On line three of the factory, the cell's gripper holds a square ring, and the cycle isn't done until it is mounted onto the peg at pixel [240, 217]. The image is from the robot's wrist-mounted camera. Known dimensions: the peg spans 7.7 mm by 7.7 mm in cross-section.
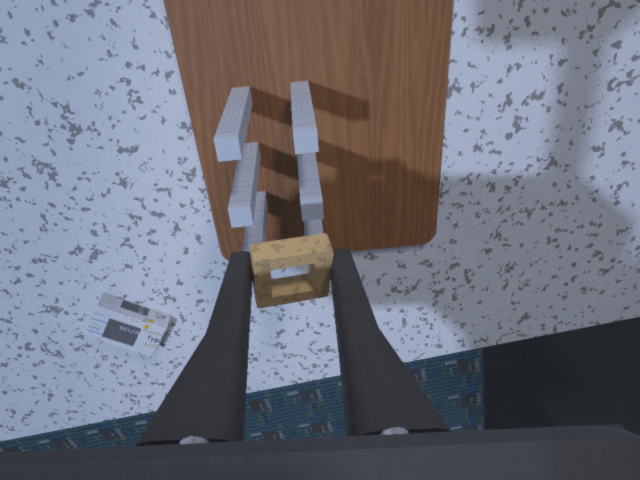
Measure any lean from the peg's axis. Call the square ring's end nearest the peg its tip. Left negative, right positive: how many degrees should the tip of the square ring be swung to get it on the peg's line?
12°
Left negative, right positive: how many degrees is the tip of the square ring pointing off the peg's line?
-12°
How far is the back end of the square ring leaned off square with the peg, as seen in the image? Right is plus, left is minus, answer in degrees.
12°
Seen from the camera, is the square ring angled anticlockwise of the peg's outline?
No
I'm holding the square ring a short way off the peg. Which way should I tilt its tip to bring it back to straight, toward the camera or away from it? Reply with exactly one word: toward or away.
away
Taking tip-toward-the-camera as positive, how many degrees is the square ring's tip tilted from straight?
15 degrees
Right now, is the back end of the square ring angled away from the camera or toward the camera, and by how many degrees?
Away from the camera, 15 degrees
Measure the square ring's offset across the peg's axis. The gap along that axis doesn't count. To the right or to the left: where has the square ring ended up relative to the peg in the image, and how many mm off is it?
To the right, 16.5 mm
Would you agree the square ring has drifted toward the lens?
Yes
